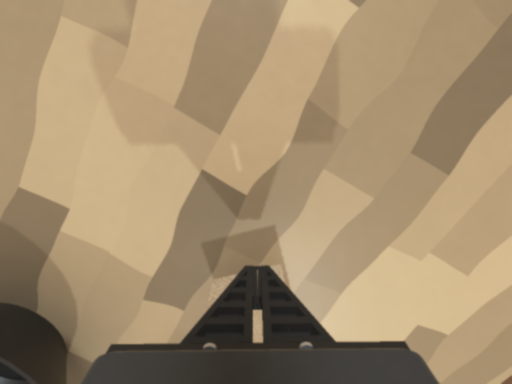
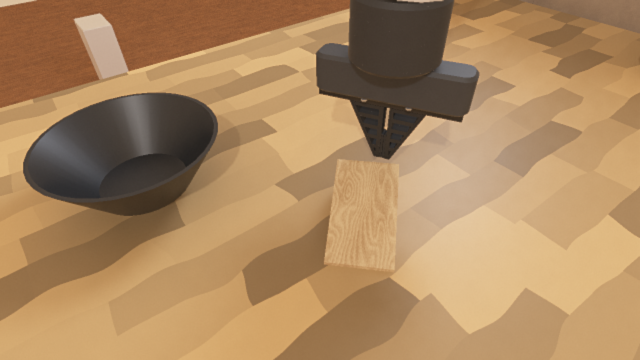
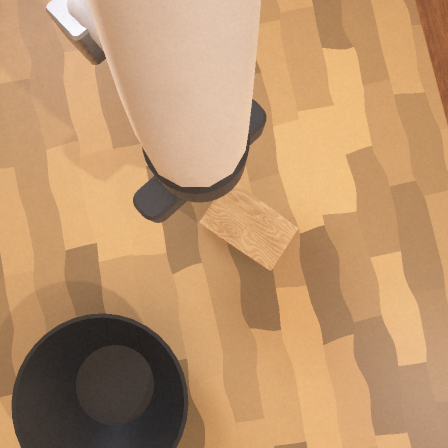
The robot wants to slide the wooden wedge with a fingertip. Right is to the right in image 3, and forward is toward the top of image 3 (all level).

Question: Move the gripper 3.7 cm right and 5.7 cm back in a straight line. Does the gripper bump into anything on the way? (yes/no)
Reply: yes
